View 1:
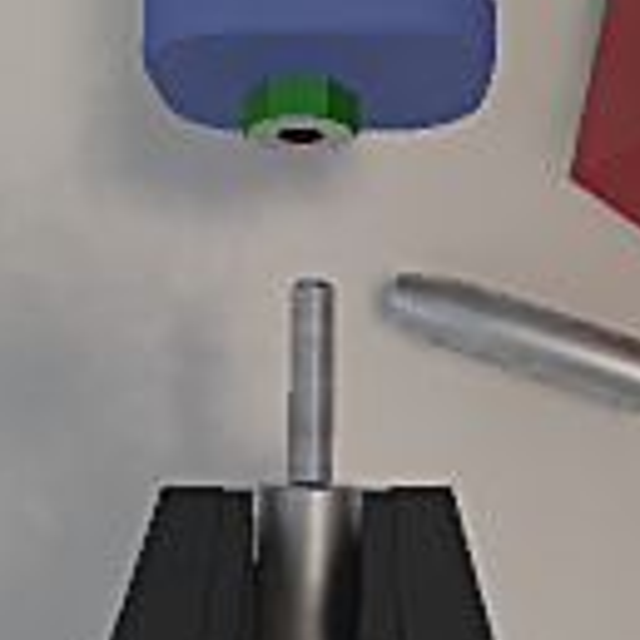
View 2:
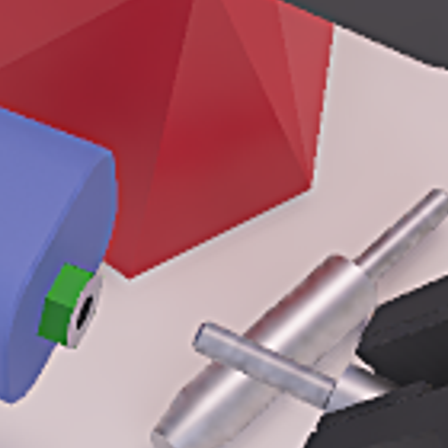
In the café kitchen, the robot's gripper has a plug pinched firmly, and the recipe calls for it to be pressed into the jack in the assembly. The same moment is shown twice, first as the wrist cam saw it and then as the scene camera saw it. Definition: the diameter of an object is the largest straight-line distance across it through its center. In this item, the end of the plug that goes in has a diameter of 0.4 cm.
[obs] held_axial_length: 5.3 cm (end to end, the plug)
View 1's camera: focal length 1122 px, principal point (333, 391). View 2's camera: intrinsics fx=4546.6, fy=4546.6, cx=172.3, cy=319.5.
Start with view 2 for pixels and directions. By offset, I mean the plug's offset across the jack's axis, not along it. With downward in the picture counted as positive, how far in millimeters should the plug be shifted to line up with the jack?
+2.5 mm
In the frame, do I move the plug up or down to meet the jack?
down
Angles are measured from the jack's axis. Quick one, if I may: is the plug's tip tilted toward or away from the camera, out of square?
Toward
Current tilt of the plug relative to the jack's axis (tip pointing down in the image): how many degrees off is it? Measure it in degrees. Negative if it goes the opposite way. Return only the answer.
-3.2
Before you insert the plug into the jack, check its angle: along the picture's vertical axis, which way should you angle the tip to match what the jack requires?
Down
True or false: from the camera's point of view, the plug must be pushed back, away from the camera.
True
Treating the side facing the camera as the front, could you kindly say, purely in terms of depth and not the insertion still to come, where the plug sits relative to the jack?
In front of it
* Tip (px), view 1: (313, 282)
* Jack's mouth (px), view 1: (300, 135)
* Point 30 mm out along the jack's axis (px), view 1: (297, 461)
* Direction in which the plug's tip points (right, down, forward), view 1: [0.02, -1.00, 0.02]
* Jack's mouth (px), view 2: (84, 311)
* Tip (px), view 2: (197, 334)
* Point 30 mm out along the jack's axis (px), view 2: (313, 402)
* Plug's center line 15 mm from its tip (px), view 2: (312, 387)
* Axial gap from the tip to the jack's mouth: 14.3 mm
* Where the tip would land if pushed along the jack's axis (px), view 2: (88, 291)
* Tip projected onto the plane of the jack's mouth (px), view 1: (314, 125)
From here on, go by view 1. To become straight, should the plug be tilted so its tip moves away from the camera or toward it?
It should be tilted so its tip moves away from the camera.
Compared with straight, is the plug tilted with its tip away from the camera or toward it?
It's tilted with its tip toward the camera.
